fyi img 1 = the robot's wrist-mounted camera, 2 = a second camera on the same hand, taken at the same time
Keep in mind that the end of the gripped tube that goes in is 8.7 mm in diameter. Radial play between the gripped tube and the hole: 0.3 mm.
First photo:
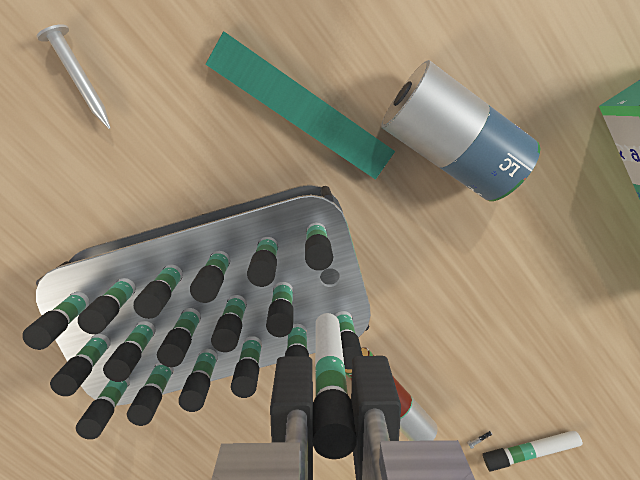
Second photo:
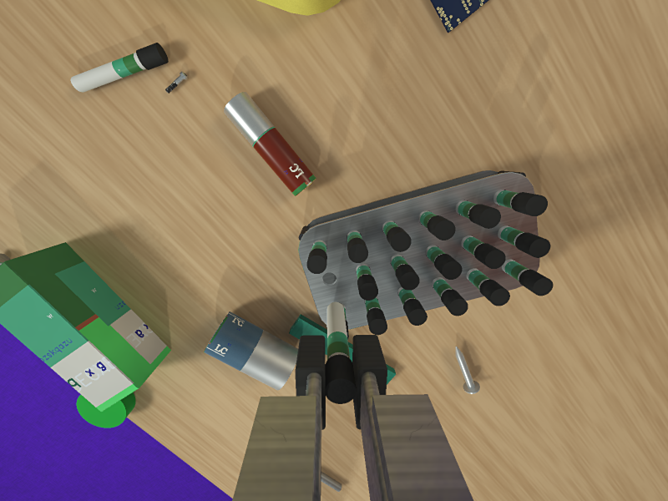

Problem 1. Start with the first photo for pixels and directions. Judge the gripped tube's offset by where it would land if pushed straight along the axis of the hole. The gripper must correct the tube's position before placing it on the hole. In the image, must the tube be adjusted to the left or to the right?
To the right
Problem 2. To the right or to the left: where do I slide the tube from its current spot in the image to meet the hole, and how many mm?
To the right, 3.7 mm
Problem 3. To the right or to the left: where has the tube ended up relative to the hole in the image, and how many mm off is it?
To the left, 3.7 mm
